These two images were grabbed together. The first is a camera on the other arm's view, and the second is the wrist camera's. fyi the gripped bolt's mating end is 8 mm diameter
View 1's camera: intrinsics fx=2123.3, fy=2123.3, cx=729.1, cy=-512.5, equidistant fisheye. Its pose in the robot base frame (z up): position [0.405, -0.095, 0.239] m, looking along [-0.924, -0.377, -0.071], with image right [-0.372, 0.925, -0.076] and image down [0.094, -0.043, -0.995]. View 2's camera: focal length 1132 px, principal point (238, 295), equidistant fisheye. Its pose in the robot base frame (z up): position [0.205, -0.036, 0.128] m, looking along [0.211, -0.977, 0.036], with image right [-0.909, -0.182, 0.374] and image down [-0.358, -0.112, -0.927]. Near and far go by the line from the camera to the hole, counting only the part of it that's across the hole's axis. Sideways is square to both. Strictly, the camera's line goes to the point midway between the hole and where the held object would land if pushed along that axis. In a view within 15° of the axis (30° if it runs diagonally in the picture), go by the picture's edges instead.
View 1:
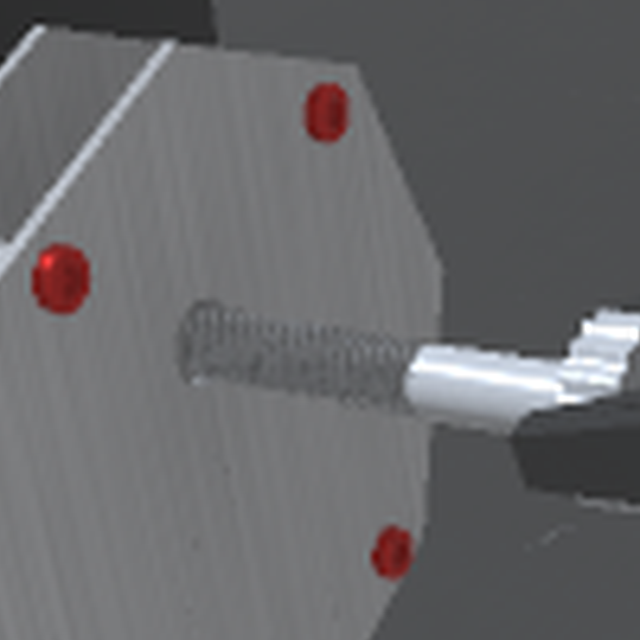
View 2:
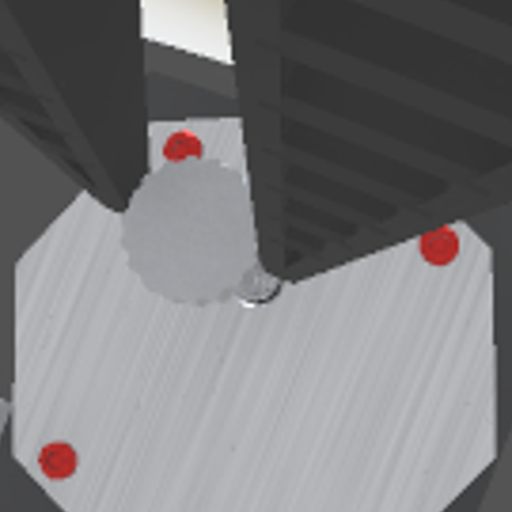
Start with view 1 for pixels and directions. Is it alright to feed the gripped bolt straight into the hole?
Yes. It's lined up and straight, so slide it straight in.
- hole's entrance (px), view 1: (203, 341)
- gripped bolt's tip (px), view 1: (205, 340)
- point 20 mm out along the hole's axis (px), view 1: (364, 372)
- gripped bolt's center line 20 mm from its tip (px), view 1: (366, 370)
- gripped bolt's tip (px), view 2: (257, 278)
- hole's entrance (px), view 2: (256, 279)
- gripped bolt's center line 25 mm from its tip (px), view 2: (230, 258)
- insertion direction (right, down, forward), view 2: [0.18, 0.11, 0.98]
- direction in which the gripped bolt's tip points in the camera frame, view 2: [0.18, 0.11, 0.98]
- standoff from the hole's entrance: 0.2 mm
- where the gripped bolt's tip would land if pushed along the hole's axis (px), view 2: (257, 278)
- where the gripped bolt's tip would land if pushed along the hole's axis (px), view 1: (204, 340)
